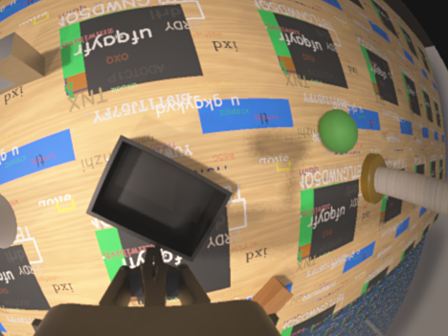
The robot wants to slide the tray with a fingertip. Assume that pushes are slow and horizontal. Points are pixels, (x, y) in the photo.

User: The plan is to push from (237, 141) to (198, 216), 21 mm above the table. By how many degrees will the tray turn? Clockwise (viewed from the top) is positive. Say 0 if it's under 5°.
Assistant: 33
